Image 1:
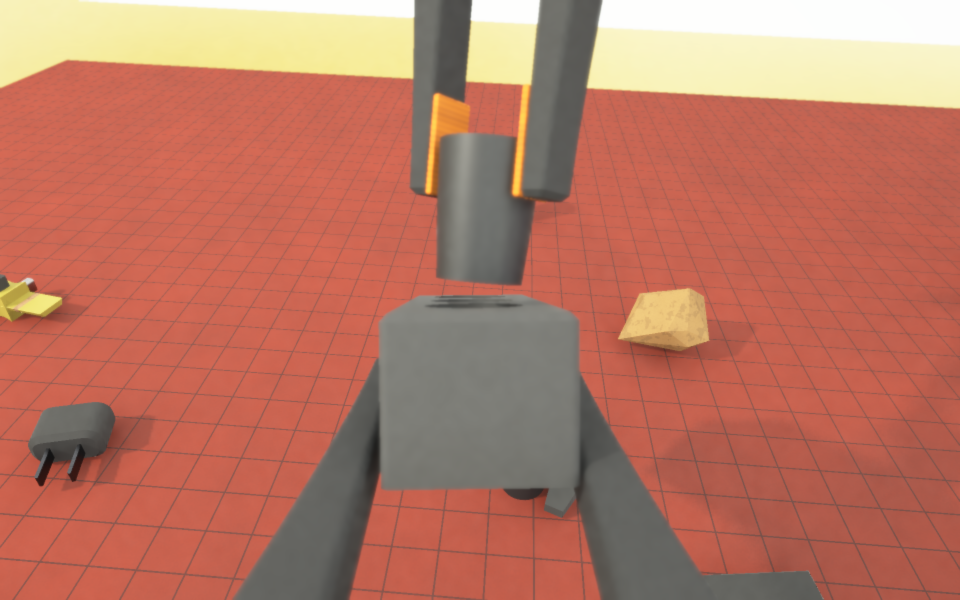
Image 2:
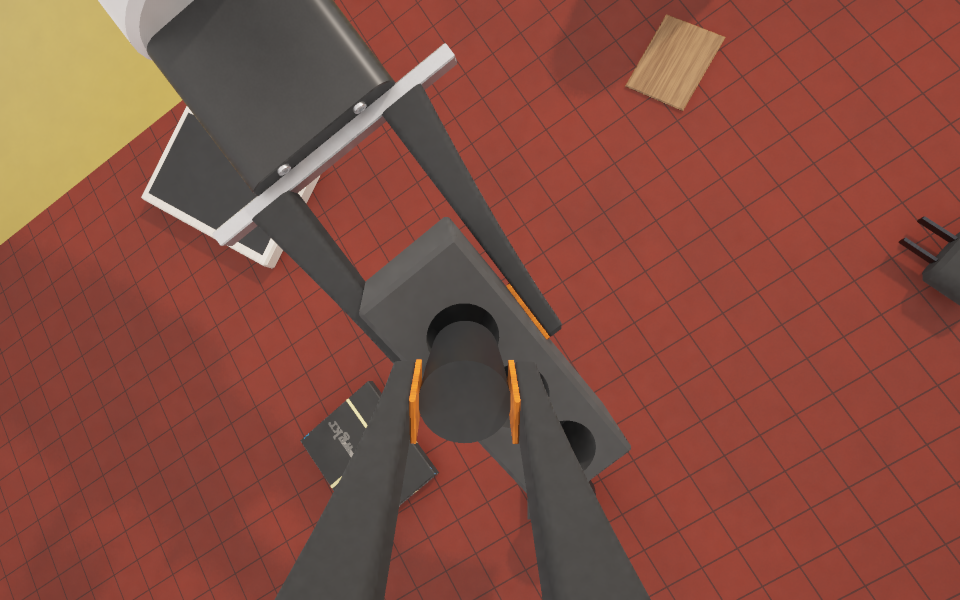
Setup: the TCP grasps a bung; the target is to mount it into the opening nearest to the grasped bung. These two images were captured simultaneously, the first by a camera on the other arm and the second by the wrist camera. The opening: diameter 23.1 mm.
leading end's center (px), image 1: [478, 281]
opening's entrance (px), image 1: [473, 305]
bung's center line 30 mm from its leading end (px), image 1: [490, 153]
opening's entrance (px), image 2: [463, 338]
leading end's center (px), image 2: [465, 351]
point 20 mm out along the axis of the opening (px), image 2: [469, 363]
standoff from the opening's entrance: 0.57 cm
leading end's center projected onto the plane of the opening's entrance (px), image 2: [463, 344]
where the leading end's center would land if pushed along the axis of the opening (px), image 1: [479, 305]
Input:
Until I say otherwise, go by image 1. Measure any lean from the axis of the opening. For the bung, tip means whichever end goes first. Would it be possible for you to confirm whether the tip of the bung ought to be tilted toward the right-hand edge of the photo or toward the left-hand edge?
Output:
It ought to be tilted toward the right-hand edge.
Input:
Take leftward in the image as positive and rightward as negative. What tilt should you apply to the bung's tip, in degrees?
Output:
-5.6°
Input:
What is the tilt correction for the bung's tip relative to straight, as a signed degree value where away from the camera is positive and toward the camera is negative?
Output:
-1.8°
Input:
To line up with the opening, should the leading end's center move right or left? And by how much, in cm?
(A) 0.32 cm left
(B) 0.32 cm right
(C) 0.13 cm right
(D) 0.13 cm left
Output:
D
